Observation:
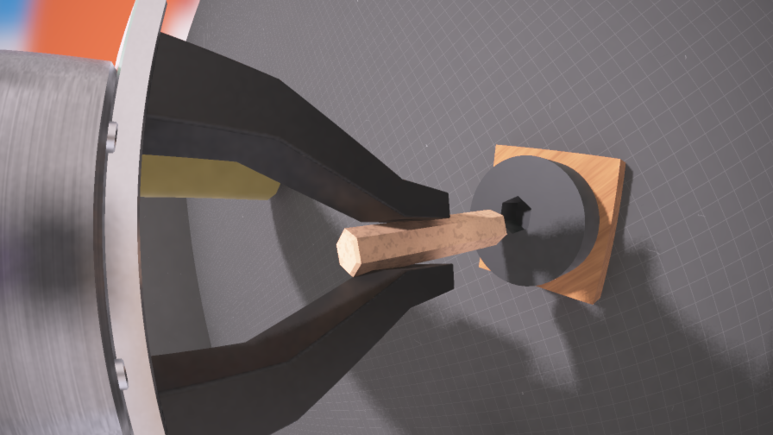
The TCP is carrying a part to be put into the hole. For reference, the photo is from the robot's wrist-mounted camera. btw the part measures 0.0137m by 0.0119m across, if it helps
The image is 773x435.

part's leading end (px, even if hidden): [494, 226]
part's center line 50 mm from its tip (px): [387, 246]
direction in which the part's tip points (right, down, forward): [0.83, -0.10, 0.55]
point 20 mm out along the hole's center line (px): [489, 216]
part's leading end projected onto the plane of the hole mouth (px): [508, 225]

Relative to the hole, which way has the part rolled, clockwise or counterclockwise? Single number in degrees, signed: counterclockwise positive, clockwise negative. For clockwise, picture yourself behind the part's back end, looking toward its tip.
21

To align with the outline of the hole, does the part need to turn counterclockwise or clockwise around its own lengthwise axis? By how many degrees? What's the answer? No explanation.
clockwise, 21°

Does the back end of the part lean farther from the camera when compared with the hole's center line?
yes

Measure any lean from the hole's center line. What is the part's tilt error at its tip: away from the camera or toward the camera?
The tip is off by 8° toward the camera.

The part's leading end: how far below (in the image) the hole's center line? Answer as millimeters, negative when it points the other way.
4.0

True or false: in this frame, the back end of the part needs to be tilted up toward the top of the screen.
True

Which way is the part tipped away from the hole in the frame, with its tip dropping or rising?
rising
